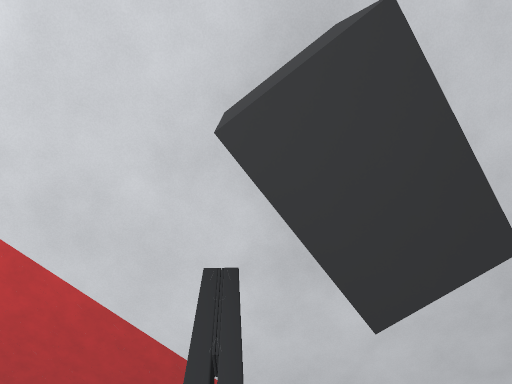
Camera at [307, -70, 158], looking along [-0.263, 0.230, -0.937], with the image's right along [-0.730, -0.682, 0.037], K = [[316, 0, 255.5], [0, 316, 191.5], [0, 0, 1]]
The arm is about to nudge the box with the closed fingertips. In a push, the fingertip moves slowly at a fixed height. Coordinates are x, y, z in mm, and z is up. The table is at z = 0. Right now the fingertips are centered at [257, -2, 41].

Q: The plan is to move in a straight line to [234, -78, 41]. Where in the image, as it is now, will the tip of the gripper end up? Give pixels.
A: [392, 192]

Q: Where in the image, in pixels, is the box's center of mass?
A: [355, 173]

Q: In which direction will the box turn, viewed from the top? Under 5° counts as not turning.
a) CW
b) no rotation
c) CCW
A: c

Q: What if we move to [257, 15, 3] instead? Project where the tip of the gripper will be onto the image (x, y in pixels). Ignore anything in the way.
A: [207, 257]

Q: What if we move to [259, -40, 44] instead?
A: [282, 222]

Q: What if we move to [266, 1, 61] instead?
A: [197, 304]

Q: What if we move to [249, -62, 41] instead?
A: [338, 196]
